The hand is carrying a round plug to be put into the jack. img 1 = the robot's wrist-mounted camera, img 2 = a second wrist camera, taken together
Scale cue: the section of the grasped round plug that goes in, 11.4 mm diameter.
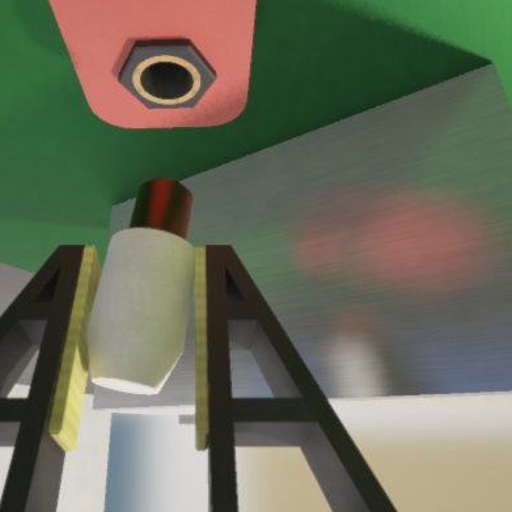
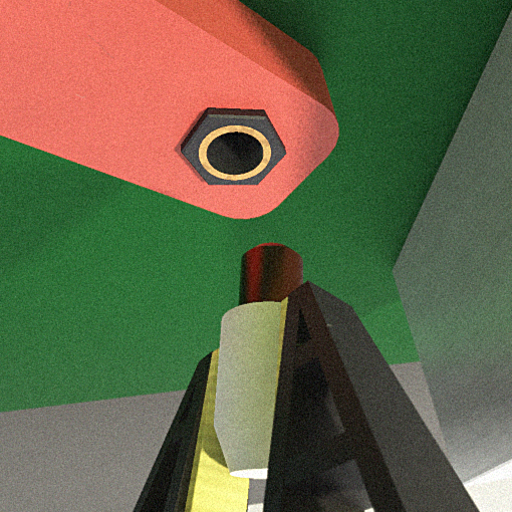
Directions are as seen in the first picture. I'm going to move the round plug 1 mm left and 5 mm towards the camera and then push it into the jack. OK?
No. Swing the round plug's rear end 9° right and 4° away from the camera, pivoting on its tip. Then make that move, and push it straight in.
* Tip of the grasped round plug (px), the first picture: x=167, y=189
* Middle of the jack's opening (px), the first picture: x=166, y=81
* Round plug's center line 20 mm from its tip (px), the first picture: x=148, y=280
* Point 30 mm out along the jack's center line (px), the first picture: x=161, y=204
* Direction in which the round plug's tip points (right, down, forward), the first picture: [0.14, -0.85, 0.51]
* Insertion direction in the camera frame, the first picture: [0.00, -0.90, 0.44]
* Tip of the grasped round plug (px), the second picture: x=272, y=254
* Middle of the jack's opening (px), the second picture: x=235, y=154
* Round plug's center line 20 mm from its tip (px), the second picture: x=269, y=356
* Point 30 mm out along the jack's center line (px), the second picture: x=251, y=276
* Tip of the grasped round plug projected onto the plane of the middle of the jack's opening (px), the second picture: x=257, y=162
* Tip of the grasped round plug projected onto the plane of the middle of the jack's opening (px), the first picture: x=170, y=97
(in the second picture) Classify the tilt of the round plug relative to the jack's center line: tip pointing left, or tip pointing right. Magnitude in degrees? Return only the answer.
9° right
